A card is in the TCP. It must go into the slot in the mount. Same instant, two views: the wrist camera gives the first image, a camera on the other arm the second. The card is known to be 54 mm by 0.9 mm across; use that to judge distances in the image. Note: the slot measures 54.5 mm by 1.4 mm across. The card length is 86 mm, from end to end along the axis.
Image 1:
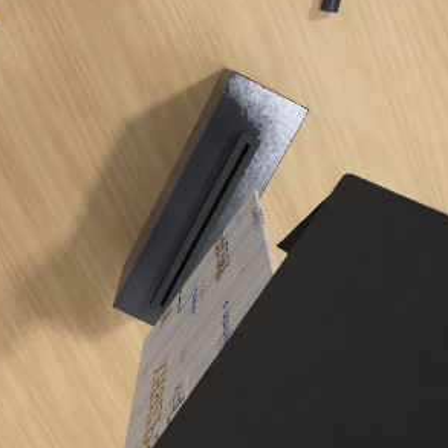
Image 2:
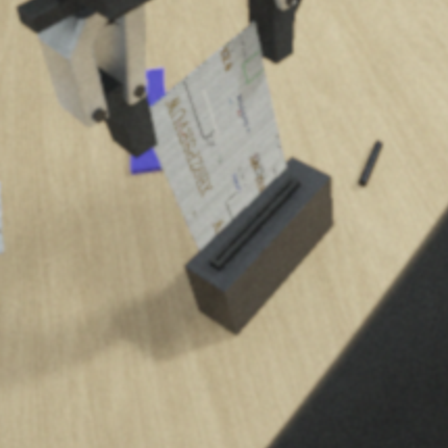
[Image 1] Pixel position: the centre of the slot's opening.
(202, 228)
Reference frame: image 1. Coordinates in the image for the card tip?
(196, 269)
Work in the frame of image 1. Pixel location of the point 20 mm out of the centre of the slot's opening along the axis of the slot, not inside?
(205, 248)
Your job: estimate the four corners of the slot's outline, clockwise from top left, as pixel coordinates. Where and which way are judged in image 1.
(244, 145), (249, 147), (164, 304), (160, 302)
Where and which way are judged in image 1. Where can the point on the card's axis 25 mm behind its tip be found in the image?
(194, 315)
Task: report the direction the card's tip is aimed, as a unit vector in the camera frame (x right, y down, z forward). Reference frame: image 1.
[0.10, -0.38, 0.92]
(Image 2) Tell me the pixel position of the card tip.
(243, 207)
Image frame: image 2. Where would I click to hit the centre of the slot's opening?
(255, 218)
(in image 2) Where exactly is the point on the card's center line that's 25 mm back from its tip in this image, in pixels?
(232, 172)
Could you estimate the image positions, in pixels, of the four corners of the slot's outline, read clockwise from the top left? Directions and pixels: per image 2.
(290, 181), (292, 182), (219, 259), (216, 257)
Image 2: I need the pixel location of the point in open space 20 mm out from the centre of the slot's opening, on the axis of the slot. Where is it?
(250, 190)
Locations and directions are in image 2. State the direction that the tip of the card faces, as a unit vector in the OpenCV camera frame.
[0.09, 0.66, 0.74]
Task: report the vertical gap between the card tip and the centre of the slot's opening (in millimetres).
16 mm
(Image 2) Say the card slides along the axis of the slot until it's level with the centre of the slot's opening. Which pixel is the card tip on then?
(248, 230)
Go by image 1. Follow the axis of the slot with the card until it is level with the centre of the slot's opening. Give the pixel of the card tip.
(195, 251)
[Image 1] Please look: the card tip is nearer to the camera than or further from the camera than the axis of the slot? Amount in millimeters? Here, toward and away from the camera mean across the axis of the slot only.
Further, 7 mm
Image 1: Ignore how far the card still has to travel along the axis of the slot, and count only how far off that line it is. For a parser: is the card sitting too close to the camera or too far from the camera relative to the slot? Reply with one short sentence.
It is too far from the camera.
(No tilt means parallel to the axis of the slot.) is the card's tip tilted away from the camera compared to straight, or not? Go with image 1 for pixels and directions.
no
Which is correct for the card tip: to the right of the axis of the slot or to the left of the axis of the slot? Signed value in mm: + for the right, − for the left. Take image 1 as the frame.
-3
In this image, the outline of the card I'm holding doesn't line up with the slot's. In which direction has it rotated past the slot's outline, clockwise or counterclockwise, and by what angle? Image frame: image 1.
Clockwise, 6°.
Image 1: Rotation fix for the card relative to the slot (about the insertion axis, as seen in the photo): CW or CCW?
CCW
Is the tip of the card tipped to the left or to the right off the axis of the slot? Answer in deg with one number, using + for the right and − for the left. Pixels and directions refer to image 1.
3
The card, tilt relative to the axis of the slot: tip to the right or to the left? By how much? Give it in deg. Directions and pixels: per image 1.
Right, 3 deg
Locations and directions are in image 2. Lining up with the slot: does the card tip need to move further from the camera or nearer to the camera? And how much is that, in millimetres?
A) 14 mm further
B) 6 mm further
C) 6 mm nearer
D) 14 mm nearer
B
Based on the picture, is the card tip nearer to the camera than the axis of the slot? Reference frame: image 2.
Yes
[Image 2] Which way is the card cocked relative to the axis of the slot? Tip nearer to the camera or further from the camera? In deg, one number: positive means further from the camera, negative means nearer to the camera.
5
